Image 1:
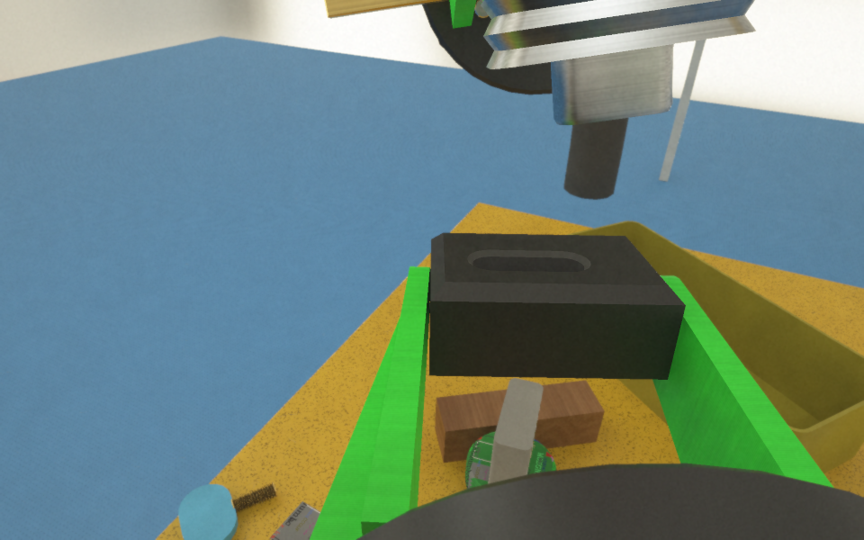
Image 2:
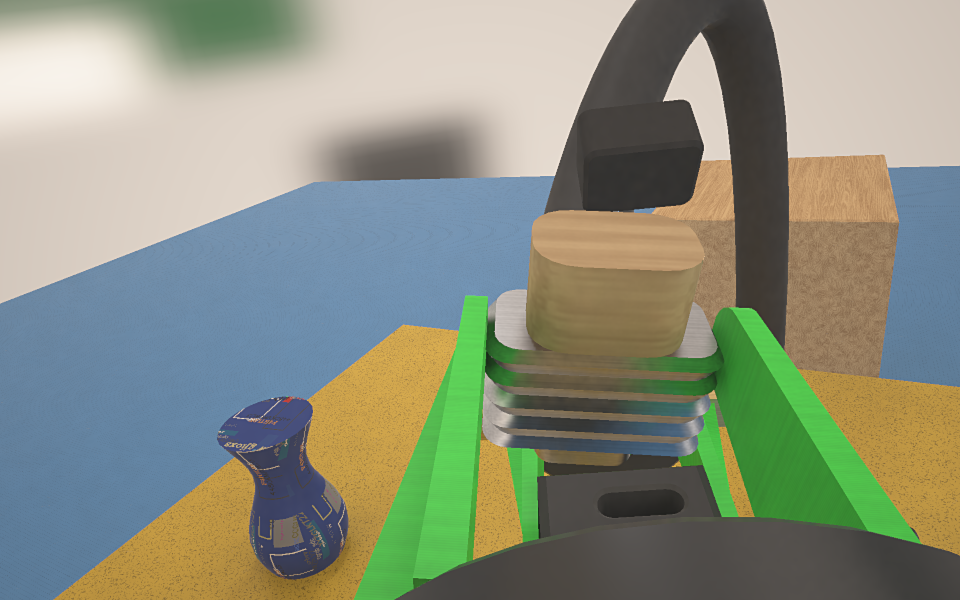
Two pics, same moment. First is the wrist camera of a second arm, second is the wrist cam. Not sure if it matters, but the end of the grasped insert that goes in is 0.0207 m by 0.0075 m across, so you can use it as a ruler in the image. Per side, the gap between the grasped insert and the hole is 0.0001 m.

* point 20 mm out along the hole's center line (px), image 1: (539, 153)
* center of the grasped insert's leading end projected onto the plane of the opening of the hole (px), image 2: (586, 529)
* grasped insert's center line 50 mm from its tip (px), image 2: (613, 248)
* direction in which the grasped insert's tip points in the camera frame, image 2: [-0.02, 0.83, 0.56]
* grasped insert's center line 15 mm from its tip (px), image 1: (610, 26)
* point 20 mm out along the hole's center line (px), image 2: (640, 440)

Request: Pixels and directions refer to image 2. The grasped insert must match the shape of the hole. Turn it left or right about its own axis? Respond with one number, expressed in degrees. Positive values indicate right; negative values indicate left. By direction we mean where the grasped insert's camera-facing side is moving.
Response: 1.3
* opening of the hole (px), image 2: (640, 500)

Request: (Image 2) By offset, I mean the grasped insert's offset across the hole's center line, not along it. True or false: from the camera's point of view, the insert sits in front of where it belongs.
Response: True

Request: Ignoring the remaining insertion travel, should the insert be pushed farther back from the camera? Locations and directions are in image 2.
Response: Yes.

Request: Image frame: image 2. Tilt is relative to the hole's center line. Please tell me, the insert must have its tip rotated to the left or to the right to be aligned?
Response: To the right.

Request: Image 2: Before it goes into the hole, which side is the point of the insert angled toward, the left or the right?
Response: It's angled toward the left.
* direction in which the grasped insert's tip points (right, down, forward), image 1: [0.14, 0.92, 0.36]
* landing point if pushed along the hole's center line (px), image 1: (592, 246)
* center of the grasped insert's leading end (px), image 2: (580, 451)
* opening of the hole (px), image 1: (528, 260)

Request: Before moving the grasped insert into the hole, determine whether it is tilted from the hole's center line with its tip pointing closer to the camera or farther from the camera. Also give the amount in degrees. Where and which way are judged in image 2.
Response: farther, 1.9°

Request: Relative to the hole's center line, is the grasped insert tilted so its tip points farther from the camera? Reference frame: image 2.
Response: yes
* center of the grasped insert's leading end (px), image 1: (612, 116)
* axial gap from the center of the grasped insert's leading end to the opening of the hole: 25.3 mm
